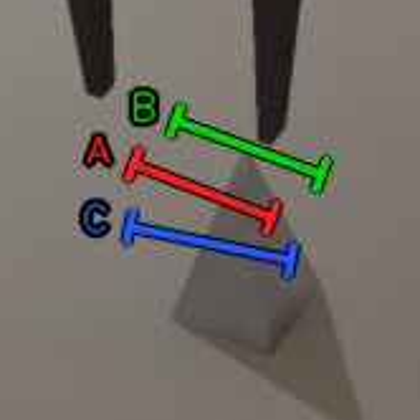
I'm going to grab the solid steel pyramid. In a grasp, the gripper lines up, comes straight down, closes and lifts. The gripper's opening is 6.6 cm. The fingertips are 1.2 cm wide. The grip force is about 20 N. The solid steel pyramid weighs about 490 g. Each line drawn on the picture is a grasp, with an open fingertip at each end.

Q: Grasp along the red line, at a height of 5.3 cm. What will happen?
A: It's held firmly, and lifts cleanly.
